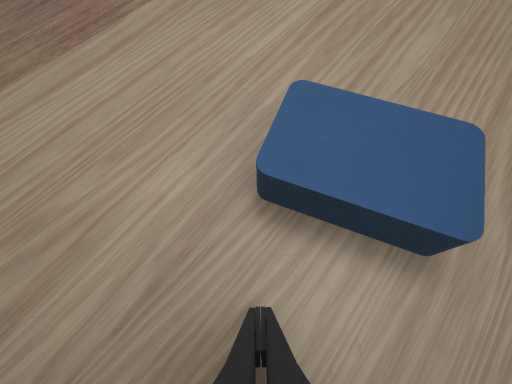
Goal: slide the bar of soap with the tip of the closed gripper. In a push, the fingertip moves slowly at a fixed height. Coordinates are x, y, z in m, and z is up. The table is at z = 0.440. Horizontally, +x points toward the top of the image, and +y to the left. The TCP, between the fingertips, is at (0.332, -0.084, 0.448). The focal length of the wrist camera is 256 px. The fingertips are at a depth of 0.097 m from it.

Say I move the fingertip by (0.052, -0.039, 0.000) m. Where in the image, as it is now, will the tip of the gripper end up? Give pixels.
(342, 190)

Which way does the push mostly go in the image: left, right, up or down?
up

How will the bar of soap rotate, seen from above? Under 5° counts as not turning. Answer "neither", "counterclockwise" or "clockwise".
neither

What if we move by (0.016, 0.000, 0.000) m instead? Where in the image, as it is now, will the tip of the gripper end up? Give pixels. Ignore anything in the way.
(259, 270)

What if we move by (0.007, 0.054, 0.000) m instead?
(122, 295)
